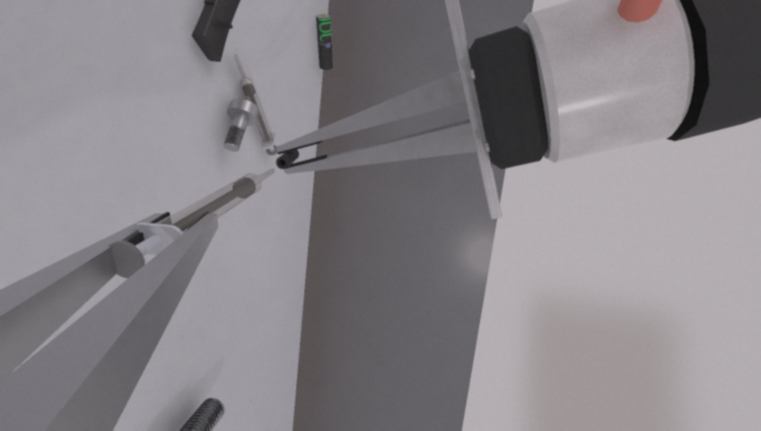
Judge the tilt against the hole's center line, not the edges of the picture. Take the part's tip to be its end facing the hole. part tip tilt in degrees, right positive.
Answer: 6.1
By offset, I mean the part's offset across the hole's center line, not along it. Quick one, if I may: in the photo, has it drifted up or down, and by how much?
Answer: Down, 4 mm
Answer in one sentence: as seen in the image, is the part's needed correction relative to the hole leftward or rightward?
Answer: Its needed correction is rightward.
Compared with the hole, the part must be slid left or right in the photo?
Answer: Right
